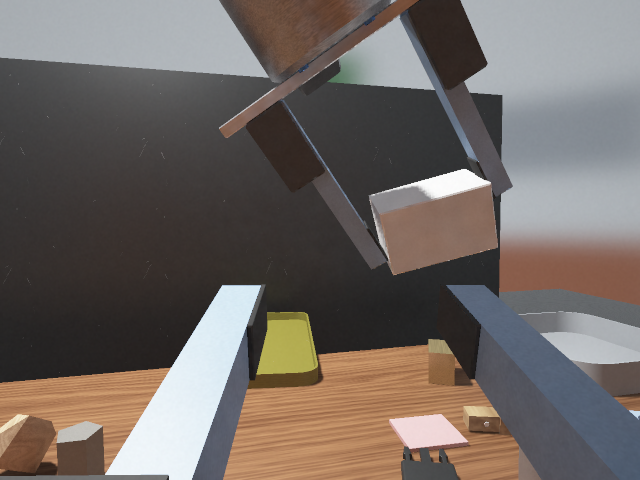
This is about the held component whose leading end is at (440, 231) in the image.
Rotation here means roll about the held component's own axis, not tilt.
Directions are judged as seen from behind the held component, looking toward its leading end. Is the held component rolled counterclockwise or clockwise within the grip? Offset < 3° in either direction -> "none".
Counterclockwise
